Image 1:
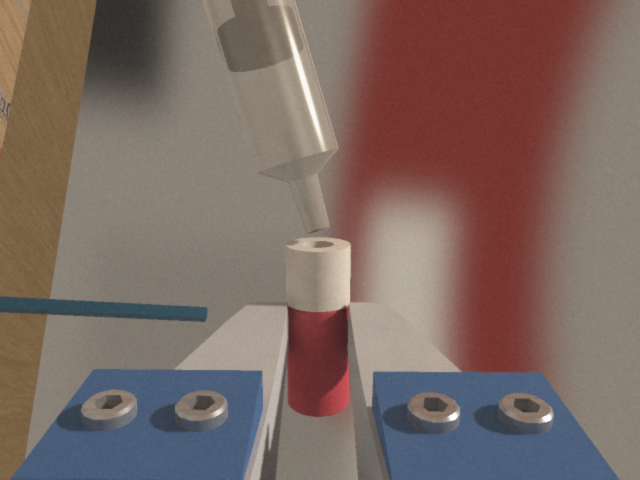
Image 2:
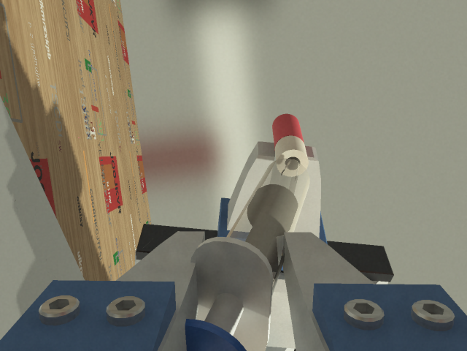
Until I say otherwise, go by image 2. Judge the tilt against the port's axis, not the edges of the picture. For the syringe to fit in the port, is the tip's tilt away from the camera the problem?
Yes
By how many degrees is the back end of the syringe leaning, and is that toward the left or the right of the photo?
14°, toward the left.
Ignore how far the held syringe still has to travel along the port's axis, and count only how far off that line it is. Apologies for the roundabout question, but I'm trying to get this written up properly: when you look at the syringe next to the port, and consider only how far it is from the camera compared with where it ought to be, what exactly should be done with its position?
Move it farther from the camera
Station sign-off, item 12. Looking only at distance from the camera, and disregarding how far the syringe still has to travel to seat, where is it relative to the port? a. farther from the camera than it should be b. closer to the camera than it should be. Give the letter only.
b
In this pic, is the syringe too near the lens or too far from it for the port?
Too near
